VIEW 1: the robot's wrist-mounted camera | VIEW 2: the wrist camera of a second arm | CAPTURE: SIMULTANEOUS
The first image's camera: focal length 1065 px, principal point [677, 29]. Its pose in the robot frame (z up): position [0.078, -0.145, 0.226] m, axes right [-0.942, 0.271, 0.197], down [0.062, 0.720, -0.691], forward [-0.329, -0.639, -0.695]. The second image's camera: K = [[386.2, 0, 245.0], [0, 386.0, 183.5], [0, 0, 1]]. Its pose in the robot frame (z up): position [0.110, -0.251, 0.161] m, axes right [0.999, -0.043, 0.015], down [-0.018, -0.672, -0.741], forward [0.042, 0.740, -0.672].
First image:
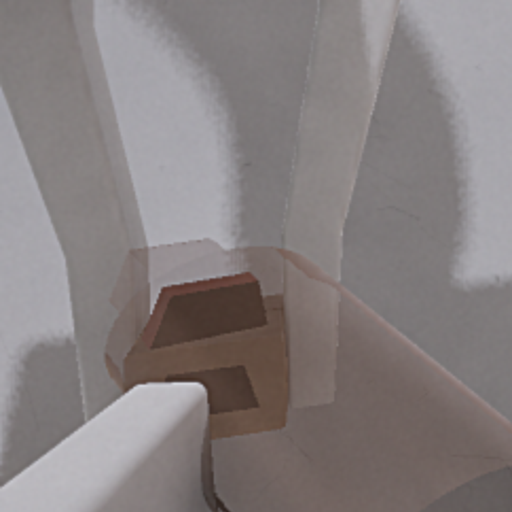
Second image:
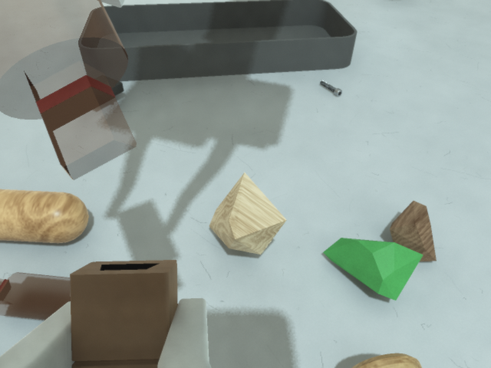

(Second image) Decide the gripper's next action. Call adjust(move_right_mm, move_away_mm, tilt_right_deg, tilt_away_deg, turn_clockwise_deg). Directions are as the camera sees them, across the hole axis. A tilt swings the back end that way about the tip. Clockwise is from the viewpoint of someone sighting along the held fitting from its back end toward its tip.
adjust(4.2, 17.3, 19, -25, -5)
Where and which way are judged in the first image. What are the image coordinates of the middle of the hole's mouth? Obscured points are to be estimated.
[206, 392]
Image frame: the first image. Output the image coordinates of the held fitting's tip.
[167, 266]
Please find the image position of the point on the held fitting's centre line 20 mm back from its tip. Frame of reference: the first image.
[257, 357]
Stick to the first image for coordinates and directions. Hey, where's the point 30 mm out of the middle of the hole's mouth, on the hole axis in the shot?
[176, 490]
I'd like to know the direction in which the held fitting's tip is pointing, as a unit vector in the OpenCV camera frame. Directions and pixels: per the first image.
[-0.70, -0.24, 0.67]
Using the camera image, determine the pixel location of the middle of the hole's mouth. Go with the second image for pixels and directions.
[127, 266]
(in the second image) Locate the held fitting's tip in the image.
[97, 158]
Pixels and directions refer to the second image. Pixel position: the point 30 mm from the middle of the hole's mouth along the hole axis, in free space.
[123, 103]
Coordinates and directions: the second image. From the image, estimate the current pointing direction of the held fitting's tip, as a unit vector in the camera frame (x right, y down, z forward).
[0.46, 0.85, -0.27]
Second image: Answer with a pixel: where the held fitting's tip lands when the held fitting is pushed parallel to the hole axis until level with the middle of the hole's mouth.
[99, 295]
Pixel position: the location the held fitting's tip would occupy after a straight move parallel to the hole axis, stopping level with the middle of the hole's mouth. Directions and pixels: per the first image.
[187, 237]
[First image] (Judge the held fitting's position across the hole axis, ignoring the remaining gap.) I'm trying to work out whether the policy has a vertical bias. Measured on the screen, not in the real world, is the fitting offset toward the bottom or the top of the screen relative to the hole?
Top
